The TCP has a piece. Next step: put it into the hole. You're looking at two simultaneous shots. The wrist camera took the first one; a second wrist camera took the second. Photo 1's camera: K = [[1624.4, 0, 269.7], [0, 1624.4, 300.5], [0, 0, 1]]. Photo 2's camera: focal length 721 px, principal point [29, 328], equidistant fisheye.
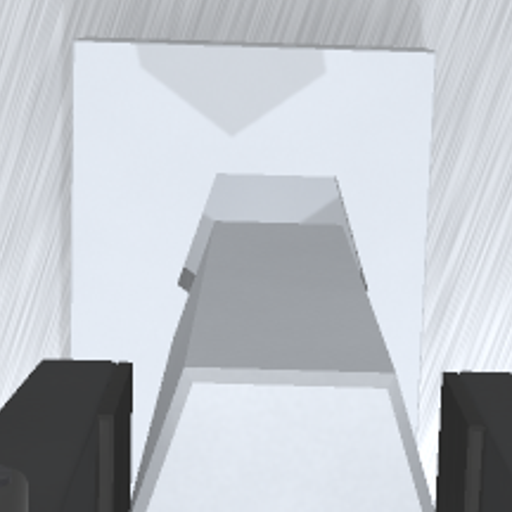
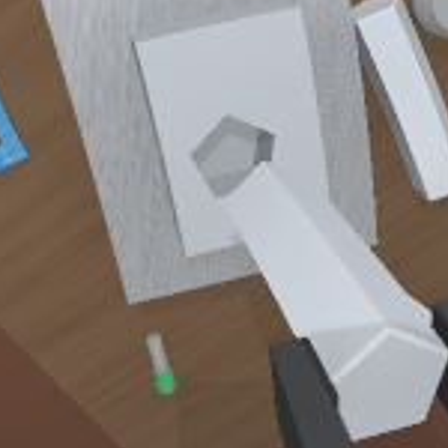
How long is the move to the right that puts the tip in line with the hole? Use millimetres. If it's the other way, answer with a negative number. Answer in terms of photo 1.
+0.1
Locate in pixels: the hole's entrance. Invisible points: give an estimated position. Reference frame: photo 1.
[273, 256]
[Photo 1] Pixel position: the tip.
[275, 307]
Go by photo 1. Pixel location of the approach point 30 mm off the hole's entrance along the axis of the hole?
[275, 284]
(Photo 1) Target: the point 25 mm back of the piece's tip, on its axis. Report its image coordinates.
[277, 339]
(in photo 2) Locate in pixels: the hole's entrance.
[235, 158]
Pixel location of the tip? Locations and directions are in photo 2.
[269, 204]
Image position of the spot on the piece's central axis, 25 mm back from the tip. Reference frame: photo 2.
[290, 235]
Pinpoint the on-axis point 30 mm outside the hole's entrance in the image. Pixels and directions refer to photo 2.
[254, 184]
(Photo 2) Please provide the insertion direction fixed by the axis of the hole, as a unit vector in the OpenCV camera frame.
[0.02, -0.53, 0.85]
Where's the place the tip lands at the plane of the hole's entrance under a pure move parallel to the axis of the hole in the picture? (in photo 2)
[235, 157]
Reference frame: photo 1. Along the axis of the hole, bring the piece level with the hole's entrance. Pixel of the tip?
[273, 258]
